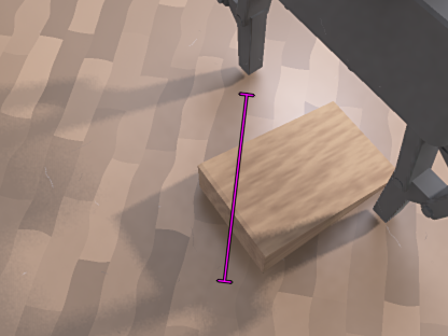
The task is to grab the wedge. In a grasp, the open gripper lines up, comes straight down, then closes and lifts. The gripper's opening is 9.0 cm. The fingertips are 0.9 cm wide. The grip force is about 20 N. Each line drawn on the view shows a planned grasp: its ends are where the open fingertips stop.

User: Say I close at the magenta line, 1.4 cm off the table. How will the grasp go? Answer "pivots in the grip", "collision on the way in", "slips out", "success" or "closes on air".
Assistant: slips out
